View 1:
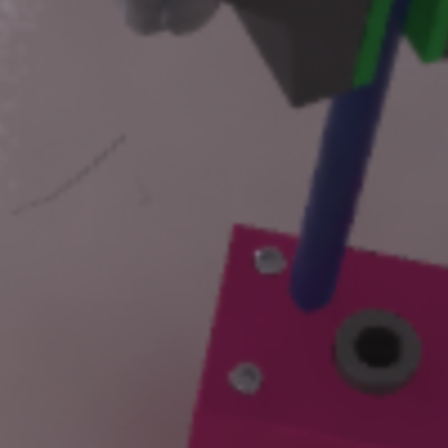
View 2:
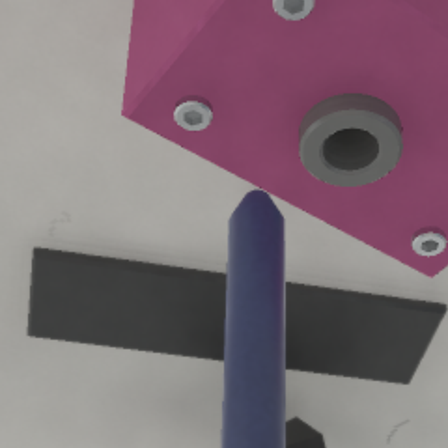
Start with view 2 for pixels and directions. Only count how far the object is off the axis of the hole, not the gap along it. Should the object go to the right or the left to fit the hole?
It should go to the right.
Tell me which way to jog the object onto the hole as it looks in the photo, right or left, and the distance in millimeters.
Right, 9.5 millimeters
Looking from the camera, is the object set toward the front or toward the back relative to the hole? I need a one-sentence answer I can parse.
It is set toward the front.
